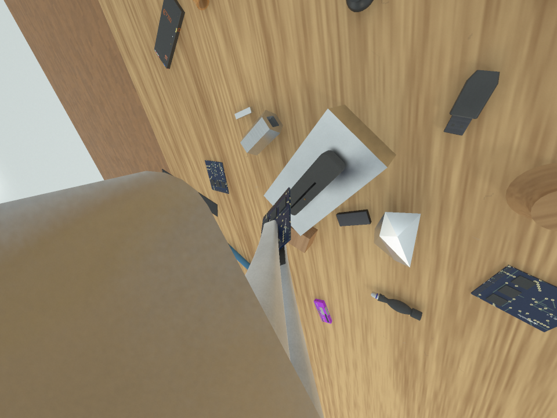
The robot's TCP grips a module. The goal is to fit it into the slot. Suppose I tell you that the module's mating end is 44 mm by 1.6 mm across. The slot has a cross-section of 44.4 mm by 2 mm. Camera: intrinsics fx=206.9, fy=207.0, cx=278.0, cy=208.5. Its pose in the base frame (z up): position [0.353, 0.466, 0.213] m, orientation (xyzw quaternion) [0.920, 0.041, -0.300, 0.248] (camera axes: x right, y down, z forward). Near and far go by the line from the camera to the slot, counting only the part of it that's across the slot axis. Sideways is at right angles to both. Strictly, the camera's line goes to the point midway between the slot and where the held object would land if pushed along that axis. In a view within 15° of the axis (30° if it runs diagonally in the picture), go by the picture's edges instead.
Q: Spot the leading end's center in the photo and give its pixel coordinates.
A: [275, 203]

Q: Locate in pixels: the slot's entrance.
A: [302, 196]

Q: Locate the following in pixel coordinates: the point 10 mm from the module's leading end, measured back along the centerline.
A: [275, 211]

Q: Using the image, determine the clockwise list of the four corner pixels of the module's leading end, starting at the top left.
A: [288, 187], [290, 187], [264, 217], [263, 217]

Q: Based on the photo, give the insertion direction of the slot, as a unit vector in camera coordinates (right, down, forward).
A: [0.57, -0.43, 0.70]

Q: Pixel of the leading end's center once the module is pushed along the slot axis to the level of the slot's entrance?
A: [294, 190]

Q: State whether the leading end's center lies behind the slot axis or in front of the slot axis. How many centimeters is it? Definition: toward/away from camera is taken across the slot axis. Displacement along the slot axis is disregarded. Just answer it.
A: 0.3 cm behind

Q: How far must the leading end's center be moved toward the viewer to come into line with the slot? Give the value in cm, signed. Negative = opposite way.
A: 0.3

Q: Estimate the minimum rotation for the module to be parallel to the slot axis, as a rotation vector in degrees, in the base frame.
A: [-15, -31, 0]

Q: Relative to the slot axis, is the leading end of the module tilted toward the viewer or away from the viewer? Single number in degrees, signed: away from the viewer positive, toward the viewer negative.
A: 15

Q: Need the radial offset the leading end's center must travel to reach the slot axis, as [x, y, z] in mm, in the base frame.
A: [8.7, -5.1, 0.0]

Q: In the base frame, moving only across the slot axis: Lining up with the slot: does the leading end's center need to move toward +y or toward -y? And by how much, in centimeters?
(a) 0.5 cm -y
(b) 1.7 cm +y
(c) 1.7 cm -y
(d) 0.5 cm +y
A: a

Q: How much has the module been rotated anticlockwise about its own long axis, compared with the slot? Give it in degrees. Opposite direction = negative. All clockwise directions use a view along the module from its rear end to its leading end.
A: -1

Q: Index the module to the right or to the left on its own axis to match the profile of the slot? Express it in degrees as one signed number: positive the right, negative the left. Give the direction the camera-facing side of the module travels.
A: -1

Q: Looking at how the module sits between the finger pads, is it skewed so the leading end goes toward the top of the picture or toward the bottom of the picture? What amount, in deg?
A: 22 degrees up

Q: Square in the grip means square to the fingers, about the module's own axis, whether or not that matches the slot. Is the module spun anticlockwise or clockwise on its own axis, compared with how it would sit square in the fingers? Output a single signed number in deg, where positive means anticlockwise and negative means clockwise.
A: 33

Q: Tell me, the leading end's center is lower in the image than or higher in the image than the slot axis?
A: Higher

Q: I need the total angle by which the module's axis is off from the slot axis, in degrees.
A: 35
